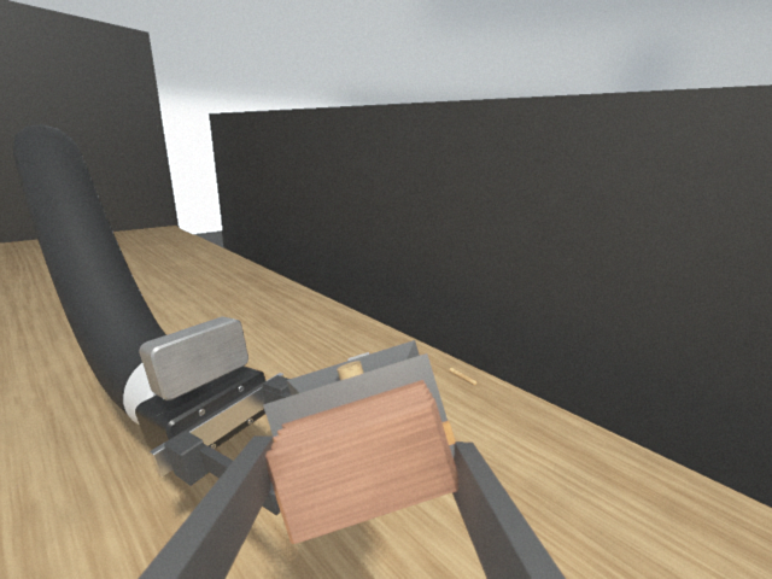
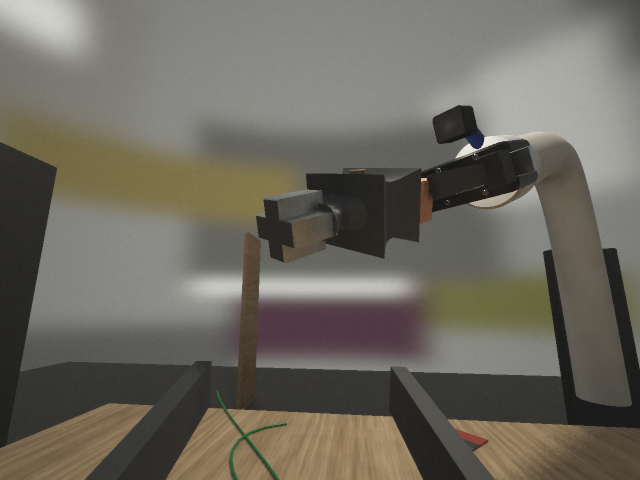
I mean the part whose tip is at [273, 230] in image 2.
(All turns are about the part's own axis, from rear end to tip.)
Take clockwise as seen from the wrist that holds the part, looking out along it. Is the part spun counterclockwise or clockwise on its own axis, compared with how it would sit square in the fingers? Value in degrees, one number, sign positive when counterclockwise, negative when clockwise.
20
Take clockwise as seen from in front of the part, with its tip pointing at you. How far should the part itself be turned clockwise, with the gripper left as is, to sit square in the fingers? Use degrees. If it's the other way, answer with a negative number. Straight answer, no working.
-20
